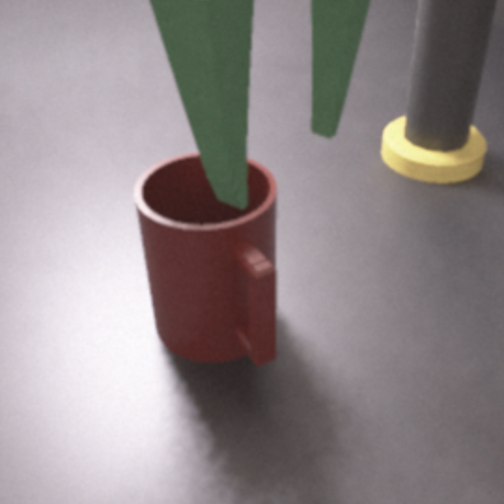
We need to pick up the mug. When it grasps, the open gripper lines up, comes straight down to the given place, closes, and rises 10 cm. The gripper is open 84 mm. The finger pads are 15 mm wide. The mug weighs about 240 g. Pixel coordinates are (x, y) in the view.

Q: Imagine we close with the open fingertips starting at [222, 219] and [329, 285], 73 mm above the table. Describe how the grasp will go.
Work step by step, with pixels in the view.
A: Way in: clear.
The fingers overlap it by 27 mm from their tips.
Width at the pads: 8 mm
Once gripped, the pads press on it about 10° from head-on.
Weight: about 240 g
Center of mass: [216, 271], 32 mm horizontally from the middle of where it's gripped
The pads can hold that.
Answer: It's held firmly, and lifts cleanly.
